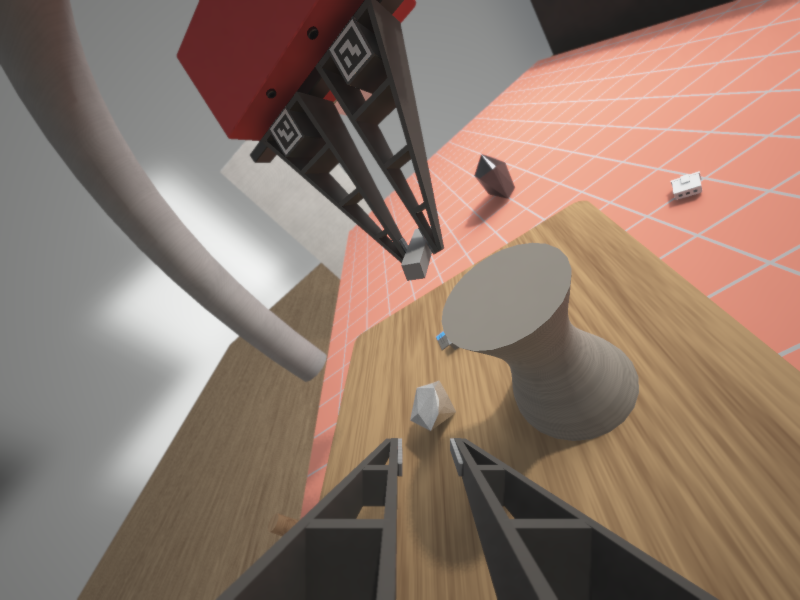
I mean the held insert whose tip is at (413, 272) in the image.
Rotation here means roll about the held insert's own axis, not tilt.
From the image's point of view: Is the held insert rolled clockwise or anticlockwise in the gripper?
clockwise
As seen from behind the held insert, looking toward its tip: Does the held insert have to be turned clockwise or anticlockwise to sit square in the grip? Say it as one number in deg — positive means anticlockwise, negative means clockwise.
-21
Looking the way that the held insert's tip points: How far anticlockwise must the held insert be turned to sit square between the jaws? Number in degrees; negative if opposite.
-21
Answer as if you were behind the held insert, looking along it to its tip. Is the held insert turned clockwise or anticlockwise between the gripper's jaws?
anticlockwise
